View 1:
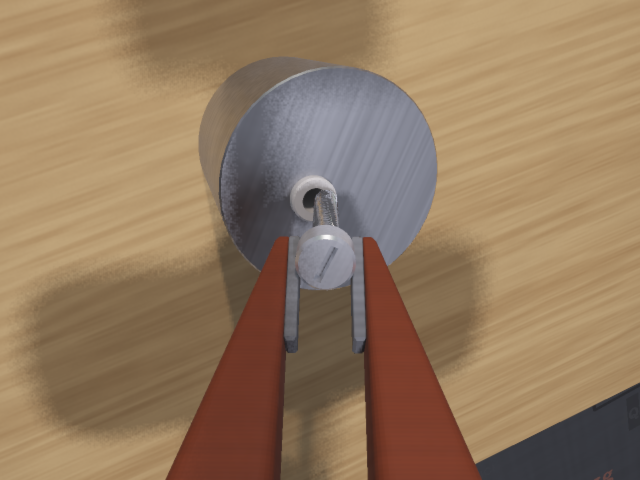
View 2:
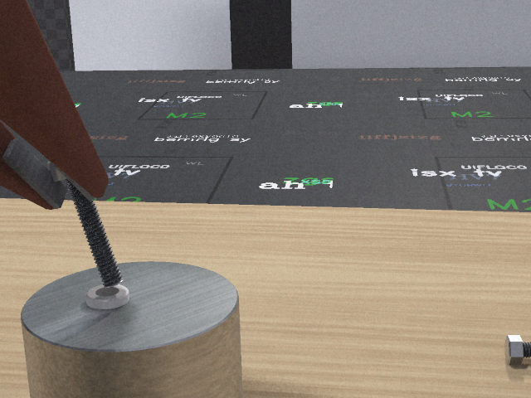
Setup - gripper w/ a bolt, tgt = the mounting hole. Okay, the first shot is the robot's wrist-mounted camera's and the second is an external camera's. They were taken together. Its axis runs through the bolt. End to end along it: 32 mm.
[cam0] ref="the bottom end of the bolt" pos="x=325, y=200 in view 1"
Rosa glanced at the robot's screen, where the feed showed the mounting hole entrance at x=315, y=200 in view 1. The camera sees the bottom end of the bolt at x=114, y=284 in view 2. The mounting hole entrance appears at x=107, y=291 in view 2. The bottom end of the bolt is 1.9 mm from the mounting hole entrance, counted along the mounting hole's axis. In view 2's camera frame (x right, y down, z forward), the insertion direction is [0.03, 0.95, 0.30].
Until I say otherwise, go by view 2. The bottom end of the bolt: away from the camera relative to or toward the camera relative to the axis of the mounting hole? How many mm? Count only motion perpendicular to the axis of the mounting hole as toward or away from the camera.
Toward, 1 mm
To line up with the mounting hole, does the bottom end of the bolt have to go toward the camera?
No
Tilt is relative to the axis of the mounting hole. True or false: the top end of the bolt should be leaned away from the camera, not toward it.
False
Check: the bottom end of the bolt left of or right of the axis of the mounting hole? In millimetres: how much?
Right, 2 mm
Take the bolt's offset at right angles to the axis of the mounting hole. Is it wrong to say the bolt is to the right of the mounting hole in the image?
No
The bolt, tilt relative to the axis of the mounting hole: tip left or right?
Right
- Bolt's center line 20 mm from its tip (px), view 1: x=325, y=235
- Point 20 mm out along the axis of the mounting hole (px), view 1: x=347, y=232
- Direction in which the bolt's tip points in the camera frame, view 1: [0.01, -0.38, 0.93]
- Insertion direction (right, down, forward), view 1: [-0.30, -0.35, 0.89]
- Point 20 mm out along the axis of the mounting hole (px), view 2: x=100, y=211
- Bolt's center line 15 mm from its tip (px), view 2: x=92, y=224
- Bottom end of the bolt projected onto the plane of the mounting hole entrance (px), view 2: x=114, y=292
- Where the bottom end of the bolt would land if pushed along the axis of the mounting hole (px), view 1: x=323, y=198
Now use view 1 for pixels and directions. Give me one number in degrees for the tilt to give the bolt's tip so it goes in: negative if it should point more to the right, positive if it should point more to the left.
+18°
